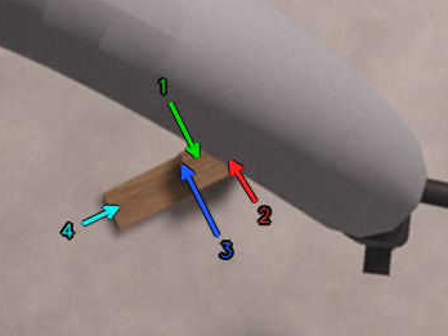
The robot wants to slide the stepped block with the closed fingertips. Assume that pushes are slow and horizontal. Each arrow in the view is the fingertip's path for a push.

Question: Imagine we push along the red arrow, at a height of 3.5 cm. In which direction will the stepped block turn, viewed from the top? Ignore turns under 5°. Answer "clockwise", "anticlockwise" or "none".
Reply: anticlockwise
